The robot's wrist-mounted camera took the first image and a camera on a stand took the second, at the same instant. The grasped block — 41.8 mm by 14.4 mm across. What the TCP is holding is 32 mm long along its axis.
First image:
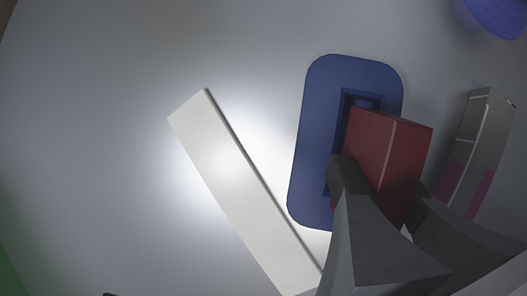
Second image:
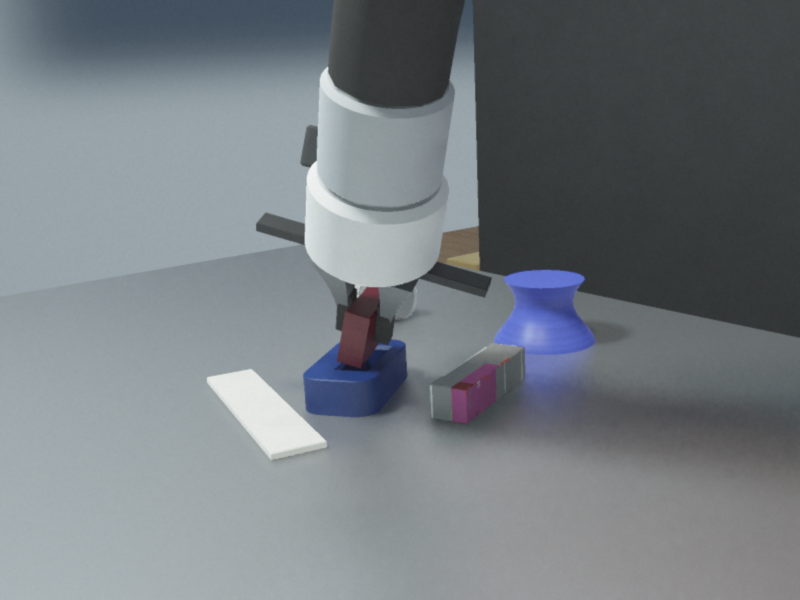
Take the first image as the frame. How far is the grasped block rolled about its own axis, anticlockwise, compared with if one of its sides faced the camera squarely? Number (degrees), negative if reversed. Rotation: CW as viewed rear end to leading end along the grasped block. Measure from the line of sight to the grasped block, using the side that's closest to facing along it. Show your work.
Across its leading end, its midline runs from (344, 204) to (367, 109)
Square to the camera, that would run from (323, 197) to (387, 120)
So it's rolled about 30° anticlockwise
Answer: 30
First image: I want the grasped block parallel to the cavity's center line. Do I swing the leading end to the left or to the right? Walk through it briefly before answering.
Leading end at (356, 159)
30 mm back along its center line: (392, 192)
If it were straight, that would be at (371, 176)
The difference has a component of 24.0 px to the right
At about 3.21 px/mm, that's 24.0 / 3.21 = 7.5 mm
Its rear end leans asin(7.5 / 30) = 14° that way, so its leading end points to the left
Answer: right
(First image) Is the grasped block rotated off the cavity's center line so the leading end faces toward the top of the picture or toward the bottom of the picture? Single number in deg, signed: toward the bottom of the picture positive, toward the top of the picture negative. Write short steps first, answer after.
Leading end at (356, 159)
30 mm back along its center line: (392, 192)
If it were straight, that would be at (371, 176)
The difference has a component of 17.2 px toward the bottom of the picture
At about 3.37 px/mm, that's 17.2 / 3.37 = 5.1 mm
Its rear end leans asin(5.1 / 30) = 10° that way, so its leading end points toward the top of the picture
Answer: -10
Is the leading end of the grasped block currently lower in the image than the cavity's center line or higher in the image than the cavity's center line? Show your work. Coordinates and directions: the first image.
Leading end at (356, 159), cavity at (356, 146)
Gap along the axis ≈ 6.3 mm
Pushed straight in, it lands at (354, 157)
Its miss has a component of 11.1 px toward the bottom of the picture
Scale that way ≈ 2.34 px/mm
Offset = 11.1 / 2.34 = 4.7 mm
Answer: lower
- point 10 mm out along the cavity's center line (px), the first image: (360, 149)
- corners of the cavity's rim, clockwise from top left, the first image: (345, 92), (382, 99), (363, 198), (328, 192)
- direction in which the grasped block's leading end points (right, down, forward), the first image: [-0.02, -0.28, 0.96]
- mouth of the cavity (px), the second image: (364, 357)
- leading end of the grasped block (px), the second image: (360, 349)
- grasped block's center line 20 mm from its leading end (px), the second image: (366, 319)
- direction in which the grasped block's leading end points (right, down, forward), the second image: [-0.18, 0.88, 0.43]
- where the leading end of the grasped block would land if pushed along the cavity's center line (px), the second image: (361, 360)
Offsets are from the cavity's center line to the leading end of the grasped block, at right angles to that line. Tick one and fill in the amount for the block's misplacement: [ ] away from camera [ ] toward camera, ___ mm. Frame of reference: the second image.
Toward camera, 4.5 mm
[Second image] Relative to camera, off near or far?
Near
